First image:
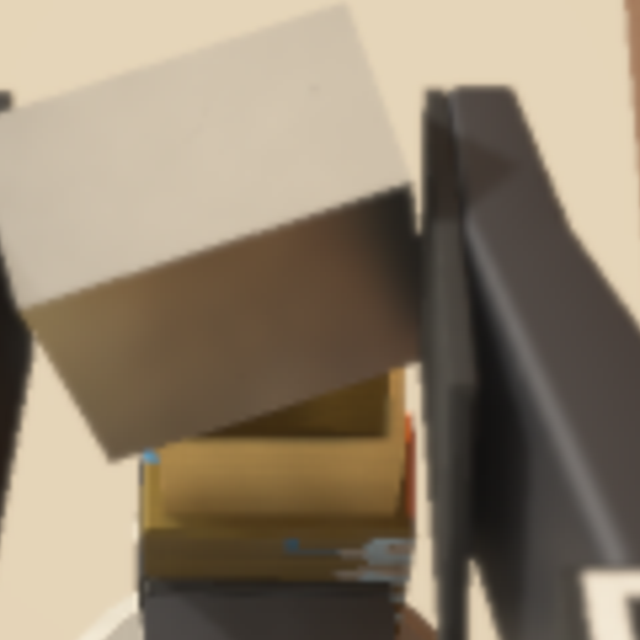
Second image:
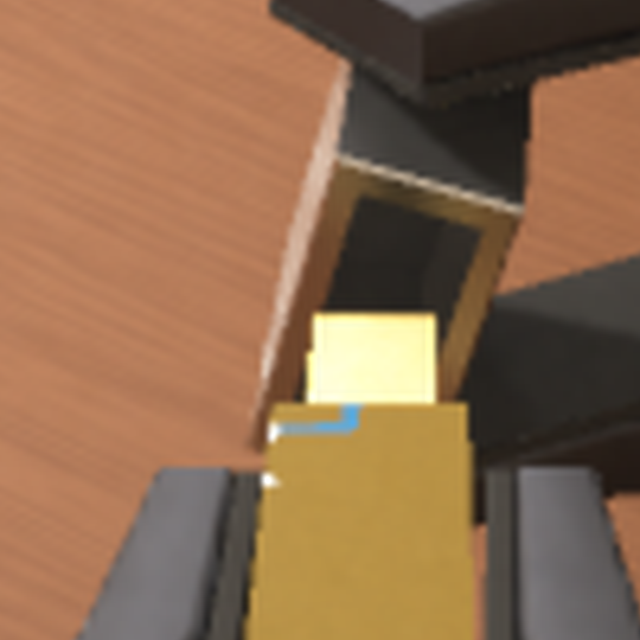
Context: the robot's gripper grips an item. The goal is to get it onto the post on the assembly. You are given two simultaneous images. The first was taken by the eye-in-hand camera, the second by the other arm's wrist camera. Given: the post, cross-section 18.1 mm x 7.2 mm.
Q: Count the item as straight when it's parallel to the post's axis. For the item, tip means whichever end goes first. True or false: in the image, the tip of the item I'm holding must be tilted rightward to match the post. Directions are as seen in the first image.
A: False
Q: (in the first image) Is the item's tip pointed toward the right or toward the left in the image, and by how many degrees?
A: Toward the right, 7°
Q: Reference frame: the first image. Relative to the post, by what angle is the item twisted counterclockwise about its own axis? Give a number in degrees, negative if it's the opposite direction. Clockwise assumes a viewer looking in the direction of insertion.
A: 17
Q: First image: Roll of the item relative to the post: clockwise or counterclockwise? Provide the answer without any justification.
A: counterclockwise
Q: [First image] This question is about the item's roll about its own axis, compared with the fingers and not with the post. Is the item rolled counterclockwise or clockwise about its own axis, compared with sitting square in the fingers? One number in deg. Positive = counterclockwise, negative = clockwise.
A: 17
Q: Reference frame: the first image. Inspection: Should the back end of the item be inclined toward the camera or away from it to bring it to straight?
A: The back end should be inclined 4° away from the camera.
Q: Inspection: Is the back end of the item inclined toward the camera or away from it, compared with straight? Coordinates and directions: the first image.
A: The back end is inclined 4° toward the camera.
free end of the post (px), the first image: (282, 399)
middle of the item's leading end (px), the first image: (249, 331)
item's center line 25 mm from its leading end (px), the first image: (196, 180)
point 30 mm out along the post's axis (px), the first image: (288, 210)
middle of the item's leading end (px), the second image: (380, 335)
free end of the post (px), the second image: (378, 452)
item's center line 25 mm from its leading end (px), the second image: (406, 151)
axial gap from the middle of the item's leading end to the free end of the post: 11.9 mm
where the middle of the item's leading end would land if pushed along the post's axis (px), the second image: (377, 417)
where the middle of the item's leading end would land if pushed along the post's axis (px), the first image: (249, 398)
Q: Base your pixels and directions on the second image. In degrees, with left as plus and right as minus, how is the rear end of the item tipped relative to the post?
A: -3°
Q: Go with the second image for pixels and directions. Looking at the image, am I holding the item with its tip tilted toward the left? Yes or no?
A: Yes
